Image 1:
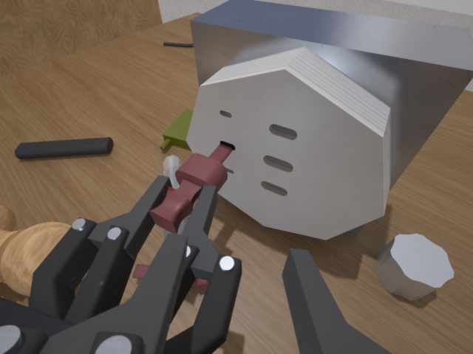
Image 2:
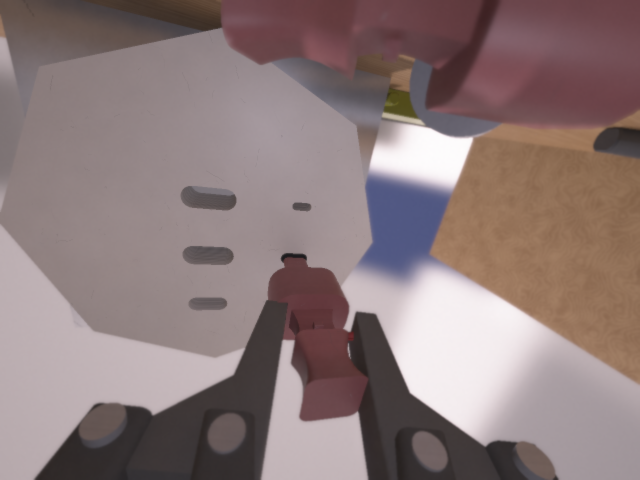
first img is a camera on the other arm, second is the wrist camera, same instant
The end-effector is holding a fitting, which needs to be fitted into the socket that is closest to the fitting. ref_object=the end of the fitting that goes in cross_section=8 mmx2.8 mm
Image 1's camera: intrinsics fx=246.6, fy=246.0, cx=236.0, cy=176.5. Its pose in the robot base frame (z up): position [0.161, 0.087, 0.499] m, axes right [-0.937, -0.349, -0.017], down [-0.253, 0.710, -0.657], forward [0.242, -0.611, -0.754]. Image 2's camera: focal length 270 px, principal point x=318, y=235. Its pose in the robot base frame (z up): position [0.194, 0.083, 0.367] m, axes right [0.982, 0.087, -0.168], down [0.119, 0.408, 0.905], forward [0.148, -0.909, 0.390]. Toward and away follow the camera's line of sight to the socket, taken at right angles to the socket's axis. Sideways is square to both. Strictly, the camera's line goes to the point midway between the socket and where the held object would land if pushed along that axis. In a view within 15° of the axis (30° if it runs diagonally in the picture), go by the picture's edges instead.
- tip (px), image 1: x=225, y=147
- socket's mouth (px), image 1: x=227, y=145
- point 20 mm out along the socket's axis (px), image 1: x=206, y=170
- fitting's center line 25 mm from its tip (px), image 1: x=198, y=180
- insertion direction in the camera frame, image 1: [0.48, -0.67, 0.57]
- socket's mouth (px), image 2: x=294, y=258
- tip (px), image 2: x=294, y=261
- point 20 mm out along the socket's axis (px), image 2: x=304, y=293
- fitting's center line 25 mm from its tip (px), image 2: x=308, y=308
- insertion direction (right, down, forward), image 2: [-0.23, -0.42, 0.88]
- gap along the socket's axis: 1.8 mm
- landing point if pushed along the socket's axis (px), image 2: x=294, y=258
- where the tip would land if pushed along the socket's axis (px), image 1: x=227, y=145
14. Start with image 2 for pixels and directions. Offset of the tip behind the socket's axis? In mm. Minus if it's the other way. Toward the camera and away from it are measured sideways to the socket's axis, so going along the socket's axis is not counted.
0.0
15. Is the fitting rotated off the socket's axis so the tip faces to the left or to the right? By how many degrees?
0.6 degrees right
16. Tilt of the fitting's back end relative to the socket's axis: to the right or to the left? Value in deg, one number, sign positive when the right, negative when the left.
-0.6
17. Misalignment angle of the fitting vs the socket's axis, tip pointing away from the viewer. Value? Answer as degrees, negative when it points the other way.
0.2
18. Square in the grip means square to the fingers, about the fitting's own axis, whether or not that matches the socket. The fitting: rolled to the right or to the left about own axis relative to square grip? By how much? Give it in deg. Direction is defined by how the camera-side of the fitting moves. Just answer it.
0.8 degrees right
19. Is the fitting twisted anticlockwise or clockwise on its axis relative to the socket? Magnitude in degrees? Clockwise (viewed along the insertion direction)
0.0 degrees
